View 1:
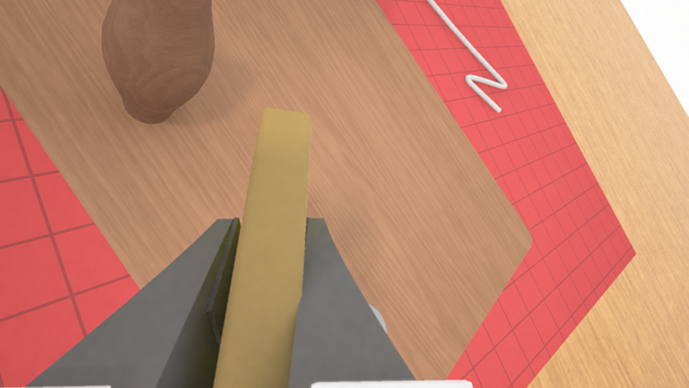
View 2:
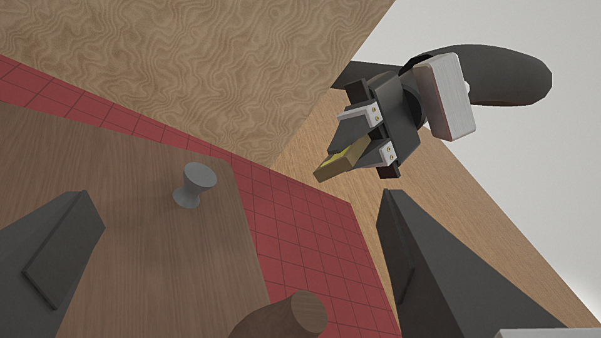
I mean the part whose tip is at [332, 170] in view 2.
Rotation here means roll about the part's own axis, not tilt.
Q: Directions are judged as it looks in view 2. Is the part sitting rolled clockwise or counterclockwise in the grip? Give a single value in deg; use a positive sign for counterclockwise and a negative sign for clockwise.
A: 11

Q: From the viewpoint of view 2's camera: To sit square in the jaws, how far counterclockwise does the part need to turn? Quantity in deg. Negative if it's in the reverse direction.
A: -11

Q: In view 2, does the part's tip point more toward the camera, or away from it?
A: Toward

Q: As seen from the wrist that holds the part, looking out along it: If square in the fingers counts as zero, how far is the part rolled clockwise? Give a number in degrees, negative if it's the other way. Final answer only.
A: 11
